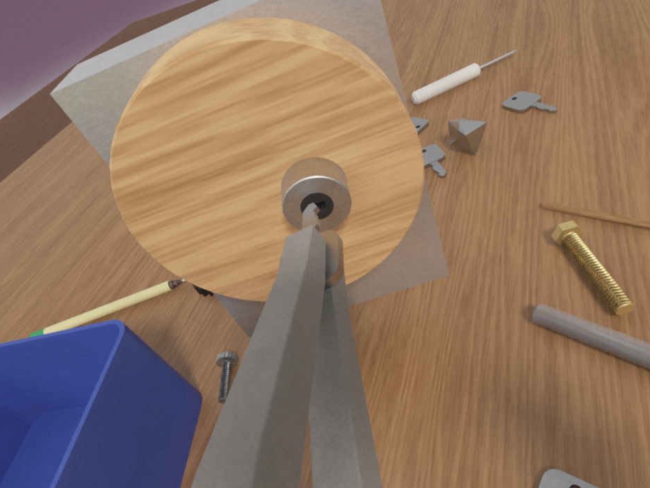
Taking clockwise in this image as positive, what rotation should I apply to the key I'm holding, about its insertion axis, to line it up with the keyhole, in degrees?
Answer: +11°
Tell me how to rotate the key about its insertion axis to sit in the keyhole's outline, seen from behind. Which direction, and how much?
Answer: Clockwise, 11 degrees
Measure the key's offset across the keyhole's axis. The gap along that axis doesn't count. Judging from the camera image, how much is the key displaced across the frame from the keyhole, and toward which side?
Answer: 1.6 mm toward the left
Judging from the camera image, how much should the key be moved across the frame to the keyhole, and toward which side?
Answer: 1.6 mm toward the right
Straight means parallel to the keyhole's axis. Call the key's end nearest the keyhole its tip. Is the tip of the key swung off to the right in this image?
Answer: Yes.
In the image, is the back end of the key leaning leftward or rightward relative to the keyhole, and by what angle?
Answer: Leftward, 5°
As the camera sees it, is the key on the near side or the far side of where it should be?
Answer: the near side
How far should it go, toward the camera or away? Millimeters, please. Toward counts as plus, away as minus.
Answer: -2.9 mm
